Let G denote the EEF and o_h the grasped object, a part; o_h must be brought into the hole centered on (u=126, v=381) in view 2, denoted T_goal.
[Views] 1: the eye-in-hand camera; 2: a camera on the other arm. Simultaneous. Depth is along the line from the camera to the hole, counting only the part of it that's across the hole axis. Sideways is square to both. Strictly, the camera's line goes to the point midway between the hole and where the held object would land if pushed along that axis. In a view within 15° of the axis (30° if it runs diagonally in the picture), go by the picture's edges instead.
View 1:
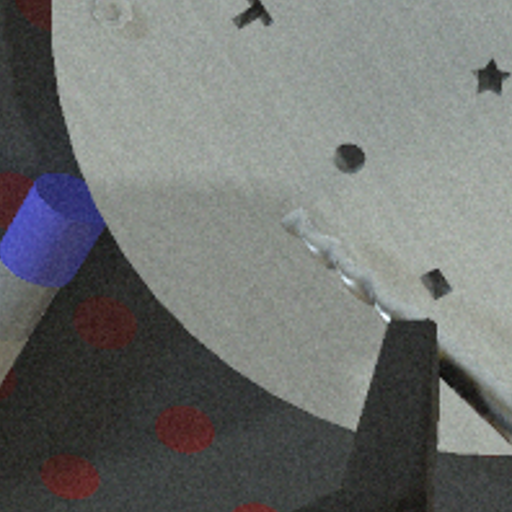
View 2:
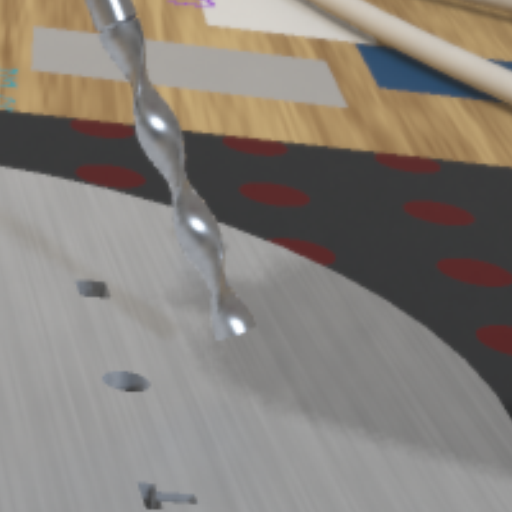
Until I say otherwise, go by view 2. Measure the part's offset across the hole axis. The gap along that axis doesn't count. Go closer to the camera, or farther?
Closer.
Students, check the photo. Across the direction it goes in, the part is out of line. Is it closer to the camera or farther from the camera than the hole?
Farther
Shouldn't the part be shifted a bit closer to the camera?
Yes
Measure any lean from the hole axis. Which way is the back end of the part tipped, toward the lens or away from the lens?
Away from the lens
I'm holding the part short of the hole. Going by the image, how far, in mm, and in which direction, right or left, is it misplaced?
9.0 mm, right
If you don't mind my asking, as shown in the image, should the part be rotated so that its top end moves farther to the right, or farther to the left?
Its top end should move 31° farther to the right.
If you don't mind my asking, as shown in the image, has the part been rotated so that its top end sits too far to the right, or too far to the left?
Its top end sits 31° too far to the left.
